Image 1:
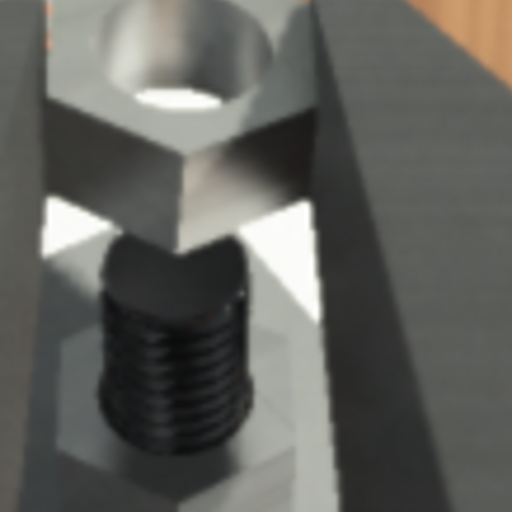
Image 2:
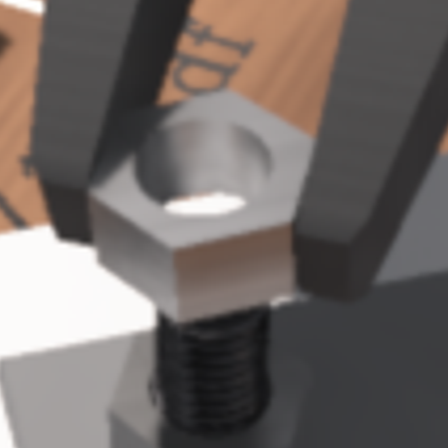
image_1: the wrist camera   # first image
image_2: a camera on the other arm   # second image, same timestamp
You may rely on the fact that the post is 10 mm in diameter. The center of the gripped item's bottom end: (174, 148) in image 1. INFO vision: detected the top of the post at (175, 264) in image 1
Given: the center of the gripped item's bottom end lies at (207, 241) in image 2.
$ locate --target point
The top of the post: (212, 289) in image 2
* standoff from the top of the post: 8.2 mm
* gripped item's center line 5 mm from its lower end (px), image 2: (204, 197)
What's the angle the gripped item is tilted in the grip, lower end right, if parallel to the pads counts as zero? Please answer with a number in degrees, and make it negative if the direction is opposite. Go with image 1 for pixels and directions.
-3.4
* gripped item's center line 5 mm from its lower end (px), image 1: (178, 89)
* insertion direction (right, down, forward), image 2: [0.05, 0.78, 0.62]
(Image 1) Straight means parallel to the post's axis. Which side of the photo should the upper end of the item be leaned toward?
The left.
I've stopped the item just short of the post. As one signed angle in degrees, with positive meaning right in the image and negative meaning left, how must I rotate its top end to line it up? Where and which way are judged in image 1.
-3.4°
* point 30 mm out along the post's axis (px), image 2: (217, 18)
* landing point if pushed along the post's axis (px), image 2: (206, 309)
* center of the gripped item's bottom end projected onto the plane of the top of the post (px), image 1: (174, 238)
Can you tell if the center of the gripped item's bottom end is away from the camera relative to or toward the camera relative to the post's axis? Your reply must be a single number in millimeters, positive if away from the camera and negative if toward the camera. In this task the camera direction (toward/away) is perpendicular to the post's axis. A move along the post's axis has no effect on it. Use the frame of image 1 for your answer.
+2.2
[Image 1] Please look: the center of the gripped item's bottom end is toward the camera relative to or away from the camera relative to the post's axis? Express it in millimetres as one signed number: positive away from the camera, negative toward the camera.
+2.2
